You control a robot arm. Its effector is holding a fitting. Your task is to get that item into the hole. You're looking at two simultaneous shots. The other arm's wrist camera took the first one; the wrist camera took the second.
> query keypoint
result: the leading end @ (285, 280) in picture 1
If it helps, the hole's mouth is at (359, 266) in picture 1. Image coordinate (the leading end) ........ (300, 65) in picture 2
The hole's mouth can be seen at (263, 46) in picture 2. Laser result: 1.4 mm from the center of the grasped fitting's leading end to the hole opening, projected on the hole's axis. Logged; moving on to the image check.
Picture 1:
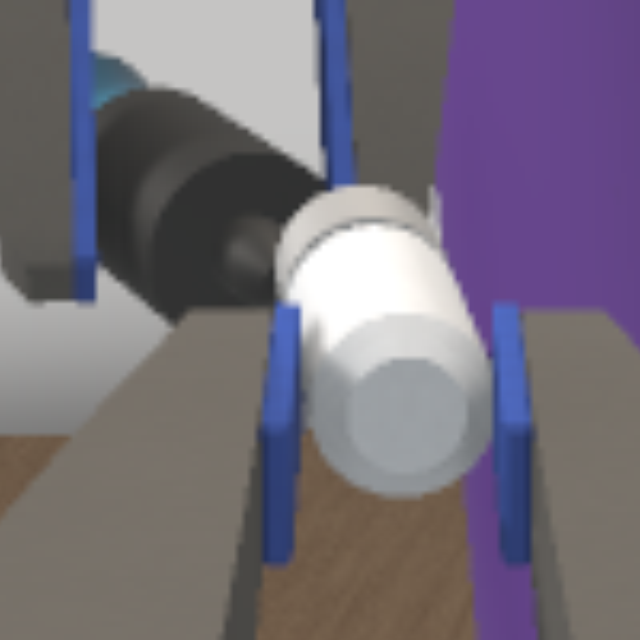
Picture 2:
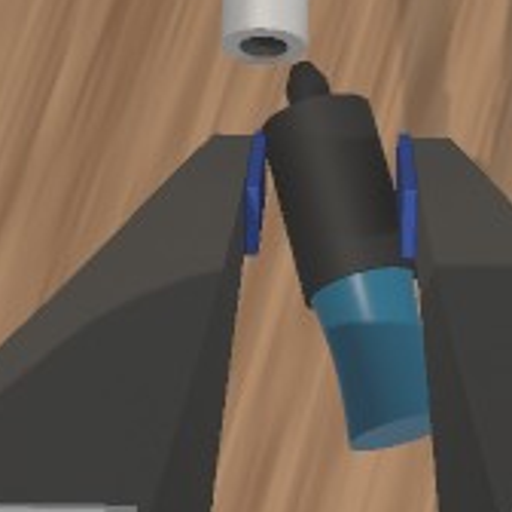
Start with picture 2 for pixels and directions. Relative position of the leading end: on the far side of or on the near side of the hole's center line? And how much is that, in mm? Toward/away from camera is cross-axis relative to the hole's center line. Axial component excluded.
1 mm to the far side
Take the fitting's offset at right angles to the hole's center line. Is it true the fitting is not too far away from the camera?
No
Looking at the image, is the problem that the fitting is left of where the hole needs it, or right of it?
It's right of it.
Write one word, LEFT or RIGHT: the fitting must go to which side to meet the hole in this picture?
LEFT
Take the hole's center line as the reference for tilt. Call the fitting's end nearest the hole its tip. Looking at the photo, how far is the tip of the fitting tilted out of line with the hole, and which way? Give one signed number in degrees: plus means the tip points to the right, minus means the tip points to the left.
-16°
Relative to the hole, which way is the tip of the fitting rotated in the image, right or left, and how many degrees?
Left, 16 degrees
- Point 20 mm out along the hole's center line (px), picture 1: (327, 169)
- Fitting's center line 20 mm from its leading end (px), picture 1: (156, 186)
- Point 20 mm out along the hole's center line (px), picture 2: (255, 264)
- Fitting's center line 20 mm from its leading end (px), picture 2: (358, 276)
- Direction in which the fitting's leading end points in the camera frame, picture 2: [-0.26, -0.86, 0.43]
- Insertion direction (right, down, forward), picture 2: [0.01, -0.89, 0.45]
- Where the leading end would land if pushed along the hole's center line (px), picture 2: (301, 51)
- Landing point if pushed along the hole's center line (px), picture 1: (287, 287)
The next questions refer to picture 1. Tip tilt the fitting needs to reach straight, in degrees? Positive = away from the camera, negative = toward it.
-4°
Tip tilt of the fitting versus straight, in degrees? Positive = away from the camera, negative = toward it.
+4°
